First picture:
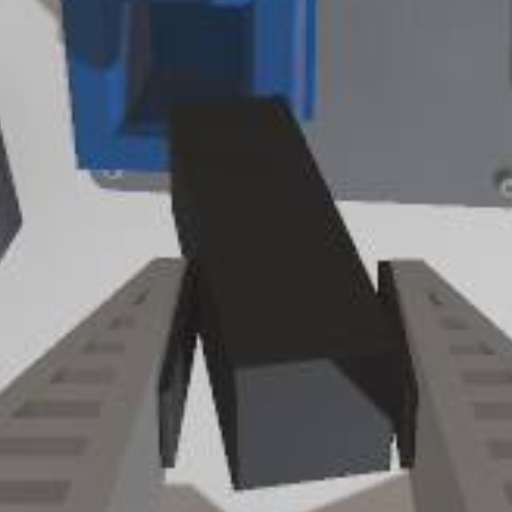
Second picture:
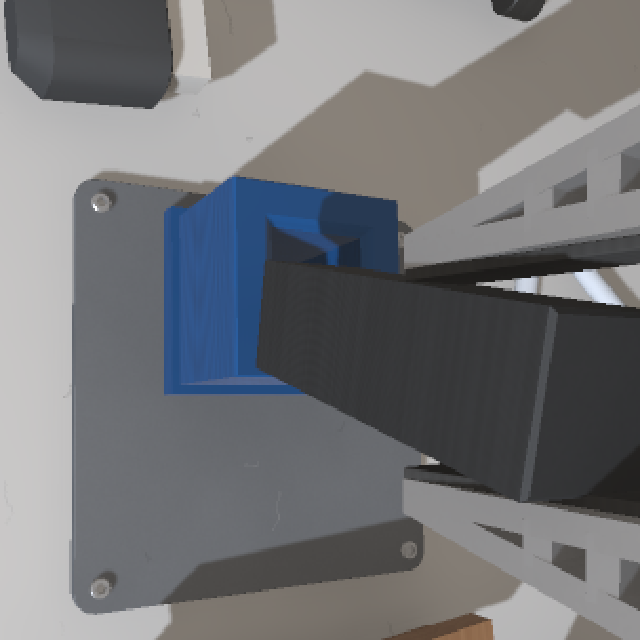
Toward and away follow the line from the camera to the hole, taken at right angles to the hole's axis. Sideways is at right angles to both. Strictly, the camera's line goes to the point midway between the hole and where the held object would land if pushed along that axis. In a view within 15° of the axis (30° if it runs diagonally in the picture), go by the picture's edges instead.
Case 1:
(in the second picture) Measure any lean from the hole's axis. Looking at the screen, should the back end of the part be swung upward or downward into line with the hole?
upward
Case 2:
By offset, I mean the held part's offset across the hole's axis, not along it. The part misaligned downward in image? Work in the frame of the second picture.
Yes
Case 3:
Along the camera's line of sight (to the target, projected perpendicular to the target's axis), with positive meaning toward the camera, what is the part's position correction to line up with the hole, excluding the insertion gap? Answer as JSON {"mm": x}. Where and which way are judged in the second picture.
{"mm": -12}
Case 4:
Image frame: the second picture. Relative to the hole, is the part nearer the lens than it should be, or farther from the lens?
Nearer
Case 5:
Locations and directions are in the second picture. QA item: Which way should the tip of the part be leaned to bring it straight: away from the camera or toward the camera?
The tip should be leaned 7.1° toward the camera.
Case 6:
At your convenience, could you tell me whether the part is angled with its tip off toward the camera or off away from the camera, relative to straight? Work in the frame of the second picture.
Away
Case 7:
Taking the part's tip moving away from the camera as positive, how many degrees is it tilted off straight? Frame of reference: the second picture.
7.1°
